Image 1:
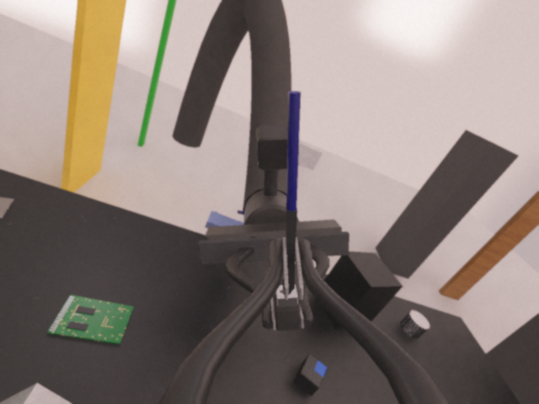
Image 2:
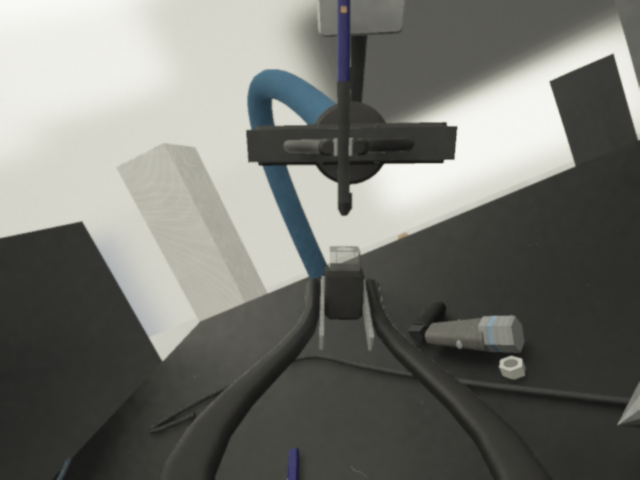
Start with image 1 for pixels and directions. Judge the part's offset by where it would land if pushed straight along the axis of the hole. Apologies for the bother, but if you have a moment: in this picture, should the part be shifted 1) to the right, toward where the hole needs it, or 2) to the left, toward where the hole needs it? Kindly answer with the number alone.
2

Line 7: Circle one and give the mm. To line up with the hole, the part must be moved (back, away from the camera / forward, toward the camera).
Back, away from the camera, 9.9 mm

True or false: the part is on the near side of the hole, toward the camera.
True

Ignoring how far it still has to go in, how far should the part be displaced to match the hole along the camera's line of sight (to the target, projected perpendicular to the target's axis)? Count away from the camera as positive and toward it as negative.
+9.9 mm

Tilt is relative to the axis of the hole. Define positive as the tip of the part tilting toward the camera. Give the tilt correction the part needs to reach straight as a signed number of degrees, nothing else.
-4

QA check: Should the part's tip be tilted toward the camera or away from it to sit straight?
The tip should be tilted 4° away from the camera.
